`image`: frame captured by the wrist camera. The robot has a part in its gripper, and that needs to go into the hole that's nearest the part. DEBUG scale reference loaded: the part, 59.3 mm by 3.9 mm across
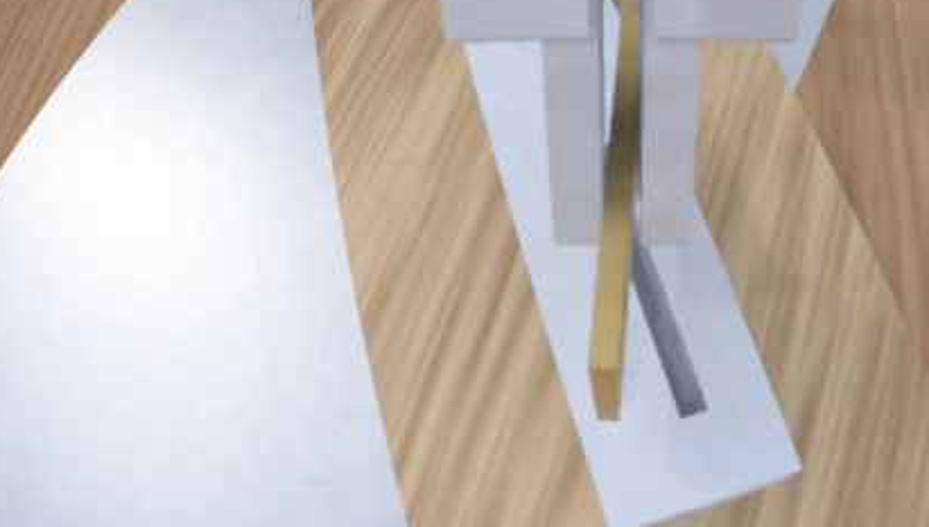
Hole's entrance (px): [643, 272]
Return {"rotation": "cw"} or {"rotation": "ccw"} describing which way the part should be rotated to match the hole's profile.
{"rotation": "ccw"}
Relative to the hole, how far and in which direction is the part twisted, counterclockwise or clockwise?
It's twisted 22° clockwise.
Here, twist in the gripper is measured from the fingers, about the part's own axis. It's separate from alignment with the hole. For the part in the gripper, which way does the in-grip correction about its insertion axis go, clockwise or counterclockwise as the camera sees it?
counterclockwise
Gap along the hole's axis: 11.4 mm
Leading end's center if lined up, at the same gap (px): [644, 249]
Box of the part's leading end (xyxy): [597, 126, 641, 422]
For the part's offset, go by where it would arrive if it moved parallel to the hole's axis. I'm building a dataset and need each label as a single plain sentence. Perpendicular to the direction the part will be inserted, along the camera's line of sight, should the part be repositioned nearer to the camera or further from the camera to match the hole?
It should be repositioned further from the camera.
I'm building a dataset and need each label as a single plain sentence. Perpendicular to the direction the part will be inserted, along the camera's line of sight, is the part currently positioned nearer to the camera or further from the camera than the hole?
It is positioned nearer to the camera.
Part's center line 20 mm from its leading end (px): [620, 215]
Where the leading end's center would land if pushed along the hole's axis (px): [621, 285]
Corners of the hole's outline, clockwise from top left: [585, 150], [610, 143], [708, 410], [680, 419]
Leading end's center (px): [621, 263]
